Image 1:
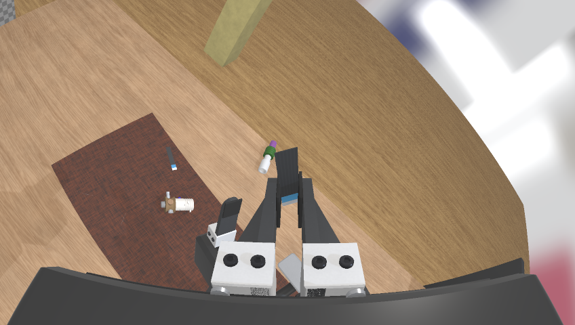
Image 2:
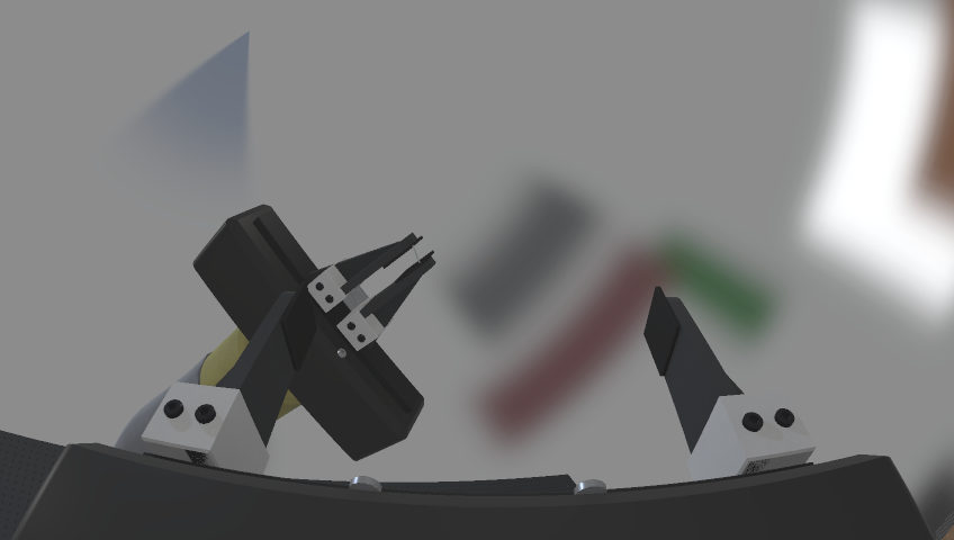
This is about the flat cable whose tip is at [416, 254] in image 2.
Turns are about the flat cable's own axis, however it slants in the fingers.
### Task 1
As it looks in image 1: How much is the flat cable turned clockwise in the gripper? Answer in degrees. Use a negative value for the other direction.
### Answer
-17

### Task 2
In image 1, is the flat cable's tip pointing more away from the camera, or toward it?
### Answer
away

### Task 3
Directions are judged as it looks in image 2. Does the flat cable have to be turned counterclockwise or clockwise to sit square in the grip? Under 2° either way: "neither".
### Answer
counterclockwise
